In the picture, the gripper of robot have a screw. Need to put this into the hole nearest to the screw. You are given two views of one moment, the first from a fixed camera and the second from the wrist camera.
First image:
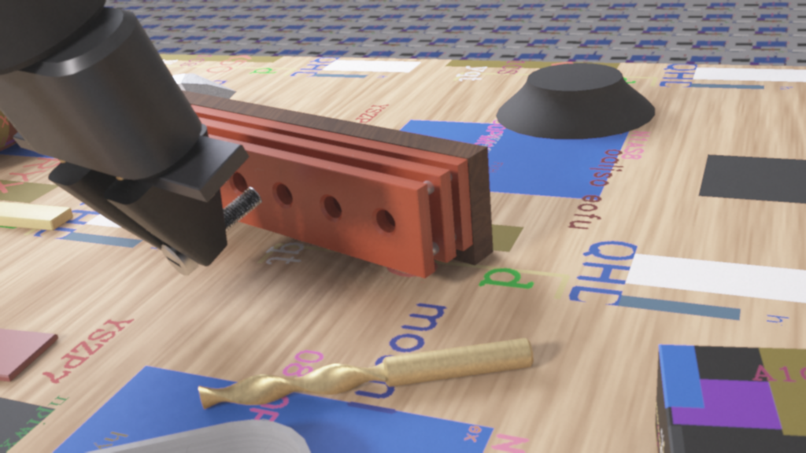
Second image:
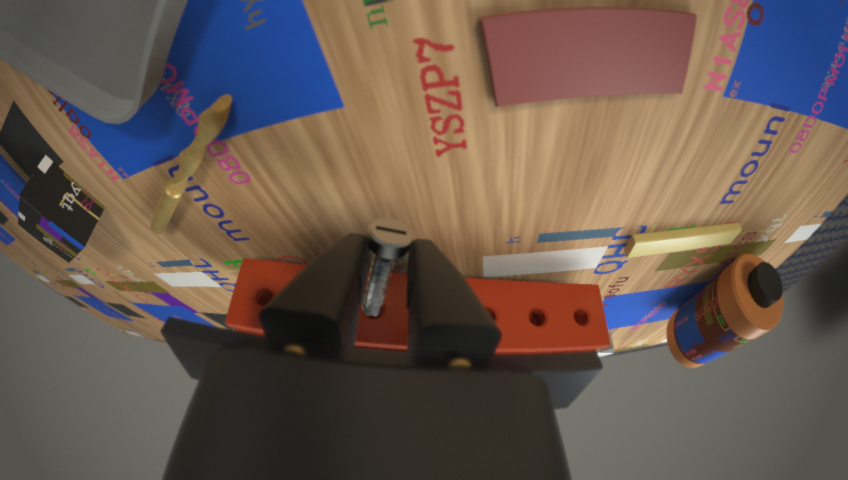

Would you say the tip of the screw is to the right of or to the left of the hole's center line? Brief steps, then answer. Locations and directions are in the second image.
Tip at (371, 309), hole at (373, 308)
Gap along the axis ≈ 13.8 mm
Pushed straight in, it lands at (371, 319)
Its miss has a component of 2.0 px to the left
Scale that way ≈ 2.16 px/mm
Offset = 2.0 / 2.16 = 0.9 mm
So: left

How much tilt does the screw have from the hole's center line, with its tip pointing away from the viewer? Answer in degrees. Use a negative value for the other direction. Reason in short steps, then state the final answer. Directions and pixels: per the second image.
Tip at (371, 309)
30 mm back along its center line: (384, 257)
If it were straight, that would be at (368, 277)
The difference has a component of 21.5 px away from the viewer
At about 2.55 px/mm, that's 21.5 / 2.55 = 8.4 mm
Its back end leans asin(8.4 / 30) = 16° that way, so its tip points toward the viewer
So: -16

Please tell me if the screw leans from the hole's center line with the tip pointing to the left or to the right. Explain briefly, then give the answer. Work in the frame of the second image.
Tip at (371, 309)
30 mm back along its center line: (384, 257)
If it were straight, that would be at (368, 277)
The difference has a component of 17.2 px to the right
At about 2.88 px/mm, that's 17.2 / 2.88 = 6.0 mm
Its back end leans asin(6.0 / 30) = 12° that way, so its tip points to the left
So: left

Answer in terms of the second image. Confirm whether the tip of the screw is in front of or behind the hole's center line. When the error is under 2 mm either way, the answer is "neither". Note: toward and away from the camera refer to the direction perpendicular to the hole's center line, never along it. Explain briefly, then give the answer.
The second image: tip at (371, 309), hole at (373, 308)
The first image: tip at (255, 194), hole at (282, 195)
Let g be the gap along the axis, d the offset away from the second image's camera, and s the offset to the right in the second image
s ≈ -0.9 mm
In the second image it looks -0.4 mm out along the axis: 0.36 g + 0.93 d + 0.01 s = -0.4
In the first image it looks 9.3 mm out along the axis: 0.8 g + 0.21 d + 0.57 s = 9.3
Solving: g = 13.8 mm, d = -5.8 mm
So: in front

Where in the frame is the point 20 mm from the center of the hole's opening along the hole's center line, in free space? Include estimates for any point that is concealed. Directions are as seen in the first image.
(246, 213)

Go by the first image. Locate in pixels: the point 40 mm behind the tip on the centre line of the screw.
(178, 257)

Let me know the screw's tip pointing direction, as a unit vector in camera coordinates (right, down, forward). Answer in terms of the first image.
[0.67, -0.62, 0.42]

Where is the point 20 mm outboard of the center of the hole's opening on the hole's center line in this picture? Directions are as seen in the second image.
(371, 290)

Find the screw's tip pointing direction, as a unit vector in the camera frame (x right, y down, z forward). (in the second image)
[-0.25, 0.75, 0.60]

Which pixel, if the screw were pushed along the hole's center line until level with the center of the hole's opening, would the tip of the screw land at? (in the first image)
(280, 182)

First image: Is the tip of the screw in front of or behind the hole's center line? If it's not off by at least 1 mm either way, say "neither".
in front

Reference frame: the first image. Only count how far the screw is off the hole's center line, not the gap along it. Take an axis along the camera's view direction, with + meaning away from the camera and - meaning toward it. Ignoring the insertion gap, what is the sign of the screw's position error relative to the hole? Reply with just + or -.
-
